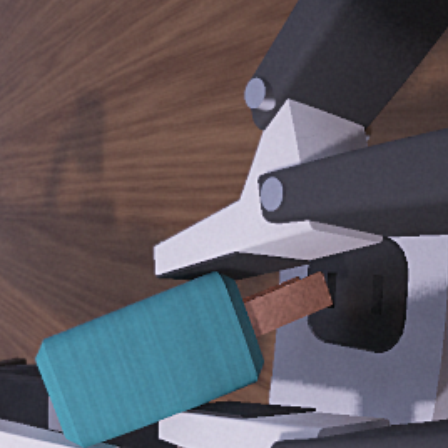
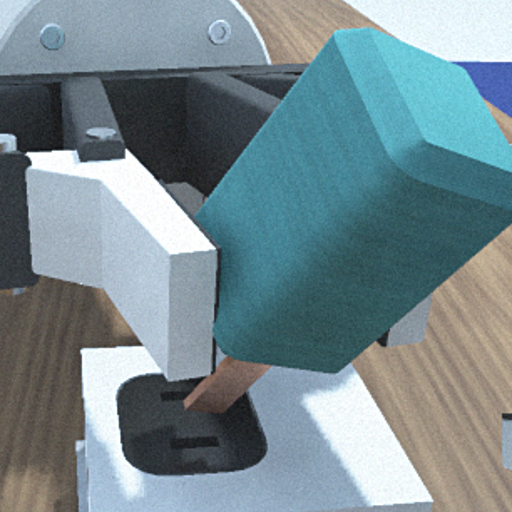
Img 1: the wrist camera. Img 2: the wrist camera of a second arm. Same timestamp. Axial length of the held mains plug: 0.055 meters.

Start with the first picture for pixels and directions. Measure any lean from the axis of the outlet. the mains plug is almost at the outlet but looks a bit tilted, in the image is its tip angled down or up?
its tip is angled up.
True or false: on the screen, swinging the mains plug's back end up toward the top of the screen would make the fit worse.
False
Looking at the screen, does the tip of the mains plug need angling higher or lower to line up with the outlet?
Lower
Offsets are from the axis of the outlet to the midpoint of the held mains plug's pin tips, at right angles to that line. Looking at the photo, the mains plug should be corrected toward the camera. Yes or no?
Yes
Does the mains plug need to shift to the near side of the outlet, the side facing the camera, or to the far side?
near
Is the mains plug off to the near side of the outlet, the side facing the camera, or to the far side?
far
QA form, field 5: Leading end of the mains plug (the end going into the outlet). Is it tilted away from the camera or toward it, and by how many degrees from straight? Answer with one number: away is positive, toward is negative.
-24°
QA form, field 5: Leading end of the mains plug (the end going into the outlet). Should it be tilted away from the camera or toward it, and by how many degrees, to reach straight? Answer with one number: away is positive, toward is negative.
24°
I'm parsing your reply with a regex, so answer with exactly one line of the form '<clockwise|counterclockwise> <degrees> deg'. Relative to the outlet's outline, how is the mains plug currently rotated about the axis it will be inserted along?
counterclockwise 10 deg
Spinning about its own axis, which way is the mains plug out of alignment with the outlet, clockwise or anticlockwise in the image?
It's out anticlockwise.
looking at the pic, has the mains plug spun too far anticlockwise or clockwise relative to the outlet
anticlockwise
